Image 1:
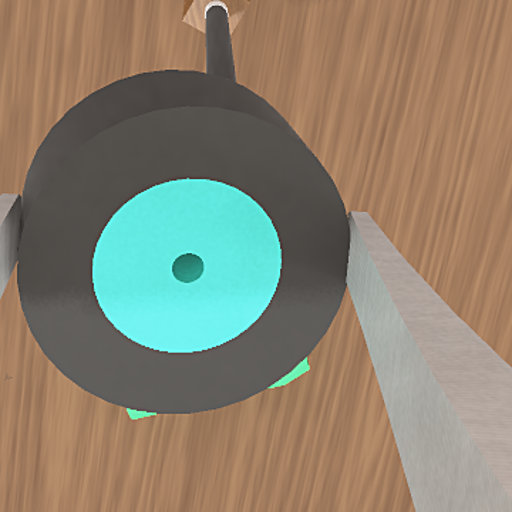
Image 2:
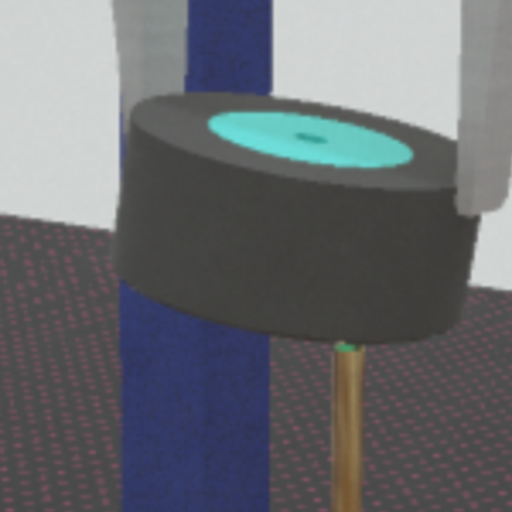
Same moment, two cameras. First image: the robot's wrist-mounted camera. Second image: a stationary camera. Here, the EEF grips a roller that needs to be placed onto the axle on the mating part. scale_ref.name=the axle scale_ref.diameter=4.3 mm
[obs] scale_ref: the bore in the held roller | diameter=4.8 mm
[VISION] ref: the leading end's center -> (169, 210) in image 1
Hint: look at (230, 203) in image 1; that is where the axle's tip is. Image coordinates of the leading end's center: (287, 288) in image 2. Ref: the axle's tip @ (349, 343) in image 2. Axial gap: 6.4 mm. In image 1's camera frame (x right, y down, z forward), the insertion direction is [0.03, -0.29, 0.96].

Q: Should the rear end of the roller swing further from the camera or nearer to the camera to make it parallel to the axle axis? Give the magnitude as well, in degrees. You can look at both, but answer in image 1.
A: 0°
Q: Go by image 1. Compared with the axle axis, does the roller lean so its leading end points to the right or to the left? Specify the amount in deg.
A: 9° left
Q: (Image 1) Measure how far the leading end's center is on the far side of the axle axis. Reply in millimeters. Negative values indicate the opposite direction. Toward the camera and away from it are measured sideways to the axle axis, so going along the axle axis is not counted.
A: -1
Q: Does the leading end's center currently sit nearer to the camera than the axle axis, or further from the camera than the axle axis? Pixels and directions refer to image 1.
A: Nearer
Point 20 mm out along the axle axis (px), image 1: (233, 253)
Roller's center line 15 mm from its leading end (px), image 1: (181, 249)
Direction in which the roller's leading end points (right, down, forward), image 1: [-0.13, -0.28, 0.95]
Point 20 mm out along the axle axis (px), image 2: (351, 199)
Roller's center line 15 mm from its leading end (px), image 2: (303, 184)
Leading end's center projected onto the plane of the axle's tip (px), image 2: (287, 332)
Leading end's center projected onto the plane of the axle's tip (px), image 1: (170, 196)
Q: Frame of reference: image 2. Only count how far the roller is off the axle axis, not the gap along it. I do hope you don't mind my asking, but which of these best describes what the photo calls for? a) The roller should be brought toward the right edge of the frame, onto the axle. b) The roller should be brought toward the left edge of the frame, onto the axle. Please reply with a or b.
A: a
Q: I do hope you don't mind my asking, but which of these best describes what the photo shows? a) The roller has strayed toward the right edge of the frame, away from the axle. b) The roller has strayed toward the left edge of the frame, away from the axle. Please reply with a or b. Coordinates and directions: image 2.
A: b
